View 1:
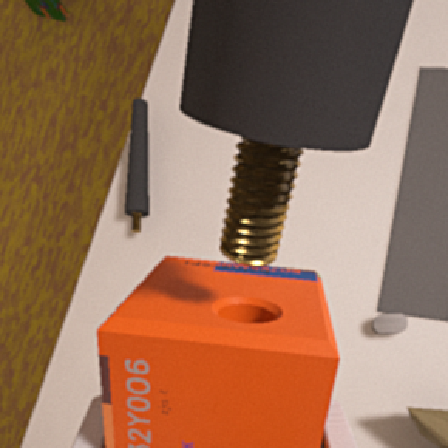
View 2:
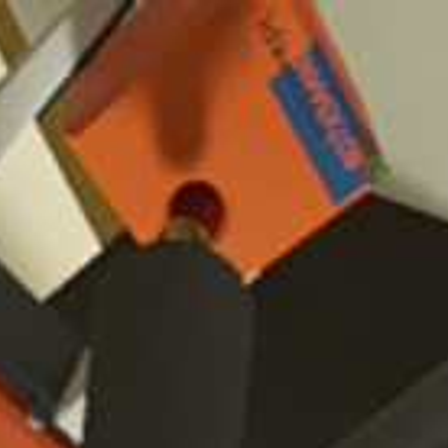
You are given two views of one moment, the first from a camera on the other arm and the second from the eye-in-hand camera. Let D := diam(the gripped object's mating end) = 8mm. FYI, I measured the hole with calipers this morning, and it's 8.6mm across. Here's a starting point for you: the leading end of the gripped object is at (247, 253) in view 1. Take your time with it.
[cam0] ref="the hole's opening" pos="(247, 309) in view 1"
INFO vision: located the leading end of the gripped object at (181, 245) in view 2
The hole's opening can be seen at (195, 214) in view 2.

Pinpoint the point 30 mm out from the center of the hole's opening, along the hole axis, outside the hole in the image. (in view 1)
(271, 64)

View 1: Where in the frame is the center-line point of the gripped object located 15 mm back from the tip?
(273, 130)

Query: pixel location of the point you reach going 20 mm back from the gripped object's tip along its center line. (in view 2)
(171, 337)

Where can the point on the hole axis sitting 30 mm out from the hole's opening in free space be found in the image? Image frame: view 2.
(196, 308)

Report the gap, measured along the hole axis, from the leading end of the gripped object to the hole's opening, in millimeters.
9

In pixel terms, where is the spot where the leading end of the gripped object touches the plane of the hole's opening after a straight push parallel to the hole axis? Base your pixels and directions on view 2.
(181, 220)

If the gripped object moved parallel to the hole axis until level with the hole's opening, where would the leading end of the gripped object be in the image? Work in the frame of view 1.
(241, 314)

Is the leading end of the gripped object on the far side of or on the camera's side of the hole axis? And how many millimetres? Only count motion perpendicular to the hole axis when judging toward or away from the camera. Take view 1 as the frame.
2 mm to the camera's side

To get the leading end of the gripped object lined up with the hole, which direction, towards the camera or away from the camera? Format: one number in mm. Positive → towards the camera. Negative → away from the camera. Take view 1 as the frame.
-2

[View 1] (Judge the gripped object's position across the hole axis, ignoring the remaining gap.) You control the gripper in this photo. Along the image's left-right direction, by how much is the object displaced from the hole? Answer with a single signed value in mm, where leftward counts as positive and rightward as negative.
+1 mm

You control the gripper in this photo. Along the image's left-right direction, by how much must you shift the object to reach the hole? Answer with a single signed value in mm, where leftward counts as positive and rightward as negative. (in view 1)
-1 mm

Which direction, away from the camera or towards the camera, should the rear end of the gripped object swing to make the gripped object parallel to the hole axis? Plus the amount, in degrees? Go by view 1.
9° away

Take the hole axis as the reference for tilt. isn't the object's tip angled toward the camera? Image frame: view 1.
no
